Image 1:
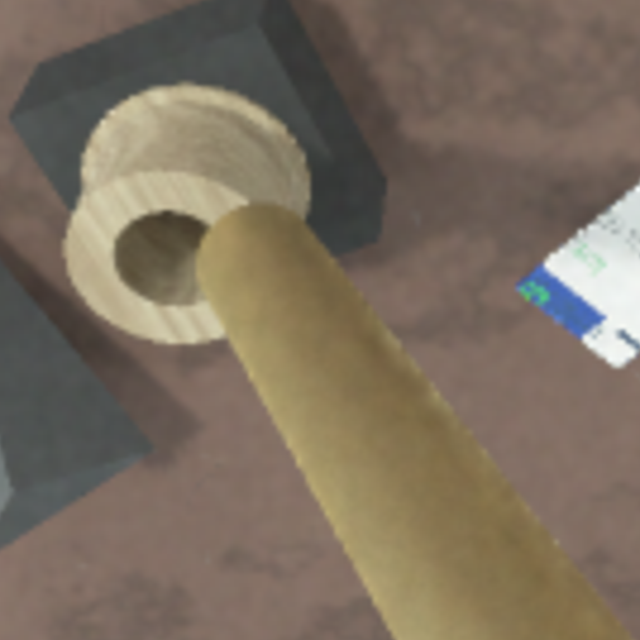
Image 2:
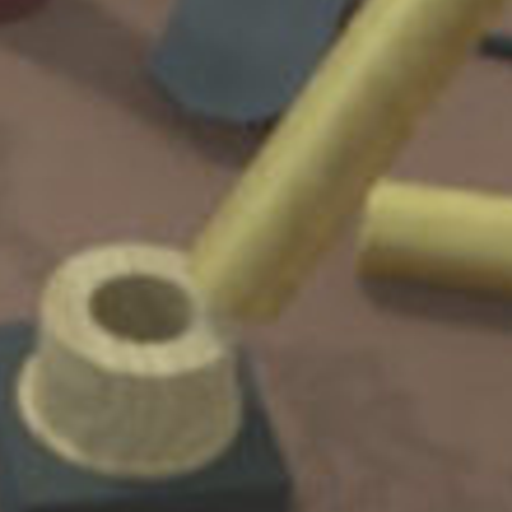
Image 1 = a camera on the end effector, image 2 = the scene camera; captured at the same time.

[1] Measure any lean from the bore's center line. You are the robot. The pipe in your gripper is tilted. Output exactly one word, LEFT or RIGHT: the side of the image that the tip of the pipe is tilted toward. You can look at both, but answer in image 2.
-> LEFT
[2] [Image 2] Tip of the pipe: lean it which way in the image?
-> Right
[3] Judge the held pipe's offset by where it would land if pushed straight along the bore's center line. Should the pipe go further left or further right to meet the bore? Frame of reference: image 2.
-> left
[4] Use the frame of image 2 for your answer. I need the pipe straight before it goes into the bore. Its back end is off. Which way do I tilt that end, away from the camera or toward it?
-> Toward the camera.
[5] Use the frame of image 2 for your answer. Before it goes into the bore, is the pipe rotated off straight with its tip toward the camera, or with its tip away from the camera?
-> It's rotated with its tip toward the camera.
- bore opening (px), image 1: (172, 259)
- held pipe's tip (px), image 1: (255, 259)
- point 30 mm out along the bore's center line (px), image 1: (121, 421)
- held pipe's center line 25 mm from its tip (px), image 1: (309, 339)
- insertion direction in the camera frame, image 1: [0.00, -0.45, 0.89]
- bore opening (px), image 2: (142, 308)
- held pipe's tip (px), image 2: (231, 288)
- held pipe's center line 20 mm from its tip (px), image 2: (308, 181)
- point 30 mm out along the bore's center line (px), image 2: (165, 142)
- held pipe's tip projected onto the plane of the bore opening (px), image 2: (228, 309)
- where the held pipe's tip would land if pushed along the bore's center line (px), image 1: (260, 240)
